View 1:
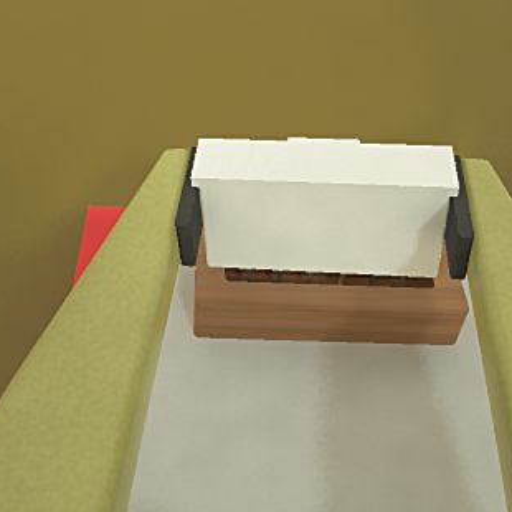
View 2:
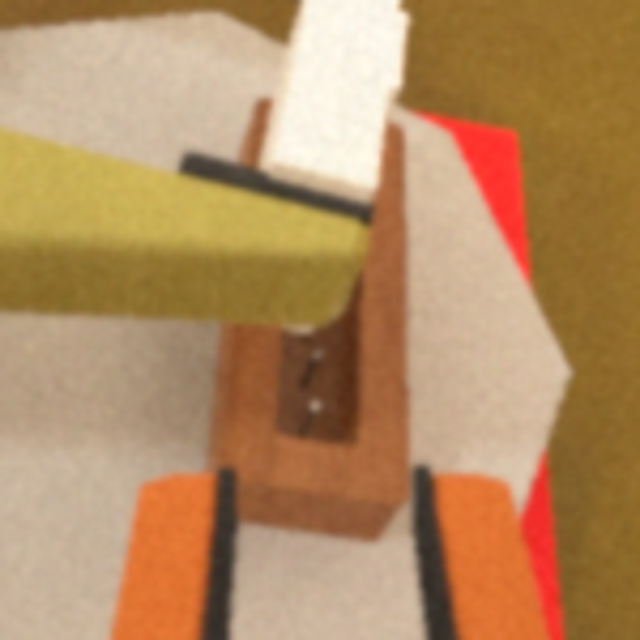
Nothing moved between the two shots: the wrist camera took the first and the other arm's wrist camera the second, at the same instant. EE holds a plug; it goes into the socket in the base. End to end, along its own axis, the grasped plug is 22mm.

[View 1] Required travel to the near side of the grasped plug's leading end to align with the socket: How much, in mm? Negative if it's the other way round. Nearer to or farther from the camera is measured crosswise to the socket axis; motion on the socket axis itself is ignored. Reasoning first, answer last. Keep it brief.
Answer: View 1: leading end at x=321, y=253, socket at x=328, y=265
View 2: leading end at x=295, y=184, socket at x=324, y=277
Let g be the gap along the axis, d the offset away from view 1's camera, and s the offset to the right in view 1
s ≈ -1.8 mm
In view 1 it looks 1.7 mm out along the axis: 0.64 g + 0.77 d + 0.01 s = 1.7
In view 2 it looks -7.0 mm across the axis (right is positive): 1.0 d + 0.06 s = -7.0
Solving: g = 11.0 mm, d = -6.9 mm
=> -6.9
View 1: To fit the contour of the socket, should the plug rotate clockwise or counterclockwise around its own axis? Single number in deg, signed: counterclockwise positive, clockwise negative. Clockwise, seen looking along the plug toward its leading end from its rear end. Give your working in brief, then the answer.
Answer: Across its leading end, its midline runs from x=210, y=248 to x=435, y=258
Matched to the socket, that would run from x=209, y=258 to x=433, y=248
So it's rolled about 7° clockwise
=> 7
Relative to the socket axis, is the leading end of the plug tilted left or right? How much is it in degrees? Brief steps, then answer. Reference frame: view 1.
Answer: Leading end at x=321, y=253
20 mm back along its center line: x=322, y=170
If it were straight, that would be at x=338, y=170
The difference has a component of 15.3 px left
At about 6.38 px/mm, that's 15.3 / 6.38 = 2.4 mm
Its rear end leans asin(2.4 / 20) = 7° that way, so its leading end points right
=> Right, 7°
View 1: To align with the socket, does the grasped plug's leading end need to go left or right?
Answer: Right
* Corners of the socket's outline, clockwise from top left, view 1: x=225, y=243, x=425, y=251, x=435, y=288, x=224, y=281
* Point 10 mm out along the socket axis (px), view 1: x=336, y=230
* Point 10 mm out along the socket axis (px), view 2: x=347, y=227
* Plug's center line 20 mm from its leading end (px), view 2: x=343, y=46
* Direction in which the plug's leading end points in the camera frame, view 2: [-0.24, 0.75, 0.62]
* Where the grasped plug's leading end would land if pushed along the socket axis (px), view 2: x=272, y=241
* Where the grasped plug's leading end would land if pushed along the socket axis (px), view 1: x=312, y=292
